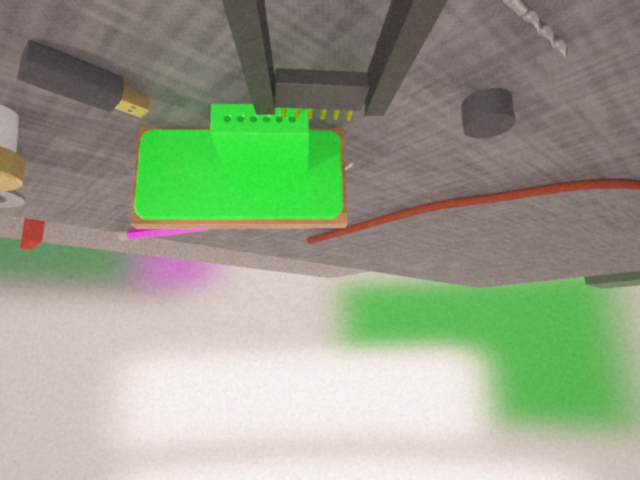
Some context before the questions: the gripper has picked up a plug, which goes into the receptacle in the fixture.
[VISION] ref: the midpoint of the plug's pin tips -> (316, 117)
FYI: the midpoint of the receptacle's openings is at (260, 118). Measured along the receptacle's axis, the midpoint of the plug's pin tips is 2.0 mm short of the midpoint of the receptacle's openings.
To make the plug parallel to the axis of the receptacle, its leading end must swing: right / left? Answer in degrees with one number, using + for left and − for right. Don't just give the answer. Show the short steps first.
Leading end at (316, 117)
20 mm back along its center line: (321, 87)
If it were straight, that would be at (317, 87)
The difference has a component of 3.2 px right
At about 2.88 px/mm, that's 3.2 / 2.88 = 1.1 mm
Its tail end leans asin(1.1 / 20) = 3° that way, so its leading end points left
Answer: -3
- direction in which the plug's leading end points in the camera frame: [-0.10, 0.24, 0.97]
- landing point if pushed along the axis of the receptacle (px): (315, 119)
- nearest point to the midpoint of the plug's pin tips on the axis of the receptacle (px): (259, 115)
